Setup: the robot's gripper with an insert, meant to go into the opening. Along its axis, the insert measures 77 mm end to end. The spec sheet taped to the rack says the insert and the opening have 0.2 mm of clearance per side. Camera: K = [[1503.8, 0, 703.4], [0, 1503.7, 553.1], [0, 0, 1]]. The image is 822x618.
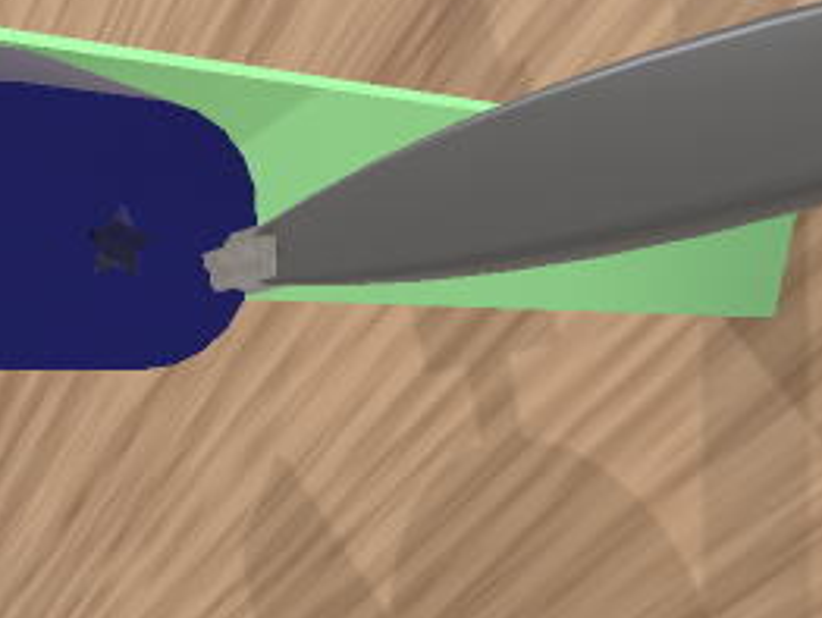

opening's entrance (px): (120, 245)
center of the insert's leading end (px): (217, 271)
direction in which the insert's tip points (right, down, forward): [-0.69, -0.01, 0.72]
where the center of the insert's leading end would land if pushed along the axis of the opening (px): (169, 247)

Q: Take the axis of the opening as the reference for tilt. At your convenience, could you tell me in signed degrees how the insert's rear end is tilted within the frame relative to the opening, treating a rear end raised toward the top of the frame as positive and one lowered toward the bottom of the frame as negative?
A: +19°

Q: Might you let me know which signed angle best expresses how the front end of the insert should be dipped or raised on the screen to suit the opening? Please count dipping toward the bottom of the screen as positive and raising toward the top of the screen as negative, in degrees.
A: -19°

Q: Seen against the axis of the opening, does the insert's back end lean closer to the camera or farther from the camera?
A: closer

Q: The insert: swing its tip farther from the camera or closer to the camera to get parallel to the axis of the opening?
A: closer

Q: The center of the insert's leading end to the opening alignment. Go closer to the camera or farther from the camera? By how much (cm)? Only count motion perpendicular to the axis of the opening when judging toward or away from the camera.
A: closer, 0.3 cm
